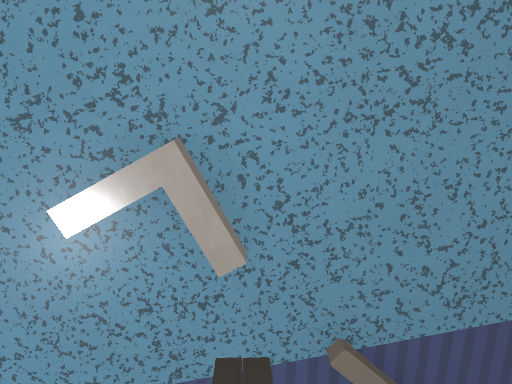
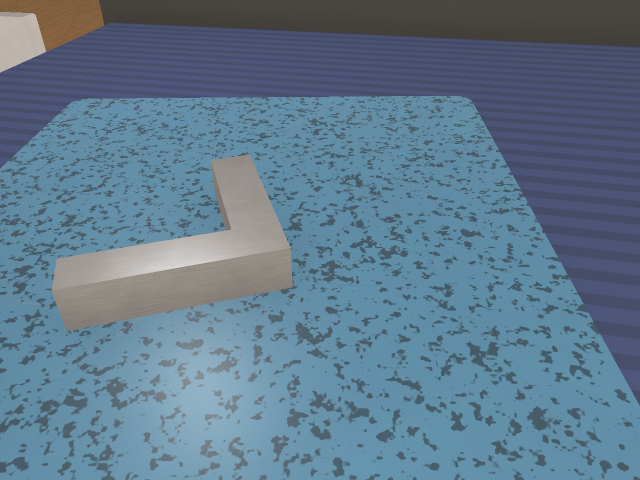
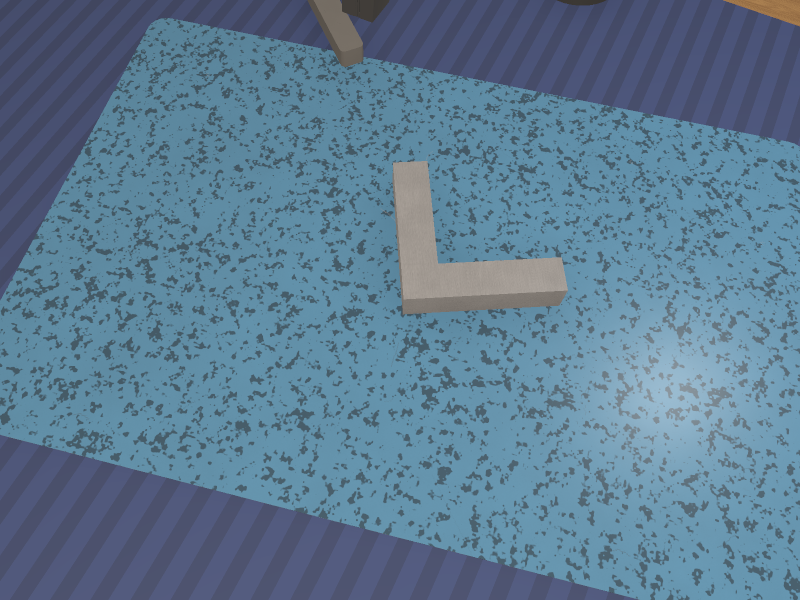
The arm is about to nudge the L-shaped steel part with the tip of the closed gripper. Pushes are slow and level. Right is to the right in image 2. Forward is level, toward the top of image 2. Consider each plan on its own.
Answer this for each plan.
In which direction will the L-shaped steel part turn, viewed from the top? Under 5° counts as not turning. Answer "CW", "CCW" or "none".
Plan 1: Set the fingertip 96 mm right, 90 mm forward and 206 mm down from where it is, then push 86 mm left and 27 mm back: none
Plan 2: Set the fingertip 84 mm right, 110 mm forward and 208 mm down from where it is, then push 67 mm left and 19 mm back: CCW
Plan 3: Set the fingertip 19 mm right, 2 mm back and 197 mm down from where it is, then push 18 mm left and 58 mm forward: CW
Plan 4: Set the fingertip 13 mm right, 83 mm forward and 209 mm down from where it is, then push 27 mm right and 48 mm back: none
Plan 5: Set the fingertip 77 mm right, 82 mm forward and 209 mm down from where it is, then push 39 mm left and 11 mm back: none
